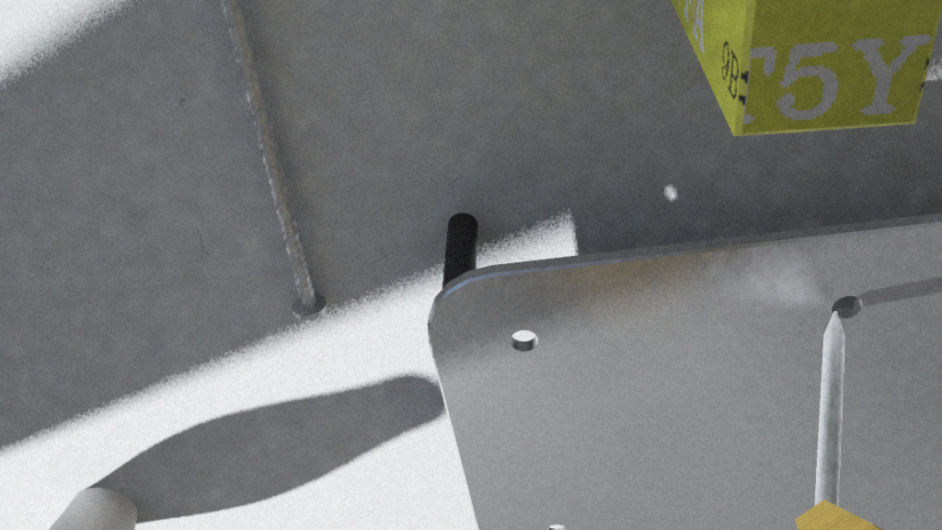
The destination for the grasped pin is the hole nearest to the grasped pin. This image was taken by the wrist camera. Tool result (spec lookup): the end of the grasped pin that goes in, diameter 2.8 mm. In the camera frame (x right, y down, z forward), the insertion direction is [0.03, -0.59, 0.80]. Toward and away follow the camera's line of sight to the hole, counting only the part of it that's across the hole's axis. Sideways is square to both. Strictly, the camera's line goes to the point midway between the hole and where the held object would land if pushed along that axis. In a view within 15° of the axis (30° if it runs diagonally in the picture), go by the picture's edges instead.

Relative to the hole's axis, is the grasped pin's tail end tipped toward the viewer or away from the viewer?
Away
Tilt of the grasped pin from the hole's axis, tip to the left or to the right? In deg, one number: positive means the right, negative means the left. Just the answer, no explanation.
22
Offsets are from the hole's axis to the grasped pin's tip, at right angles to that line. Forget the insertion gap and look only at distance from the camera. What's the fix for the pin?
Move it away from the camera.
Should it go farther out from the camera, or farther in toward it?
Farther out from the camera, 1 mm.
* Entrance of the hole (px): (847, 307)
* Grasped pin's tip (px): (835, 311)
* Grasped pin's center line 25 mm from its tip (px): (827, 475)
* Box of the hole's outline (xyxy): [831, 295, 862, 318]
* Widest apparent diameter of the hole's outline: 31 px
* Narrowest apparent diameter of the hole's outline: 21 px
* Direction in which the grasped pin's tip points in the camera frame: [0.27, -0.80, 0.54]
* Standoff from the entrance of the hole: 1 mm
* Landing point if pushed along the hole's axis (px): (833, 306)
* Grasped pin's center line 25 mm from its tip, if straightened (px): (901, 445)
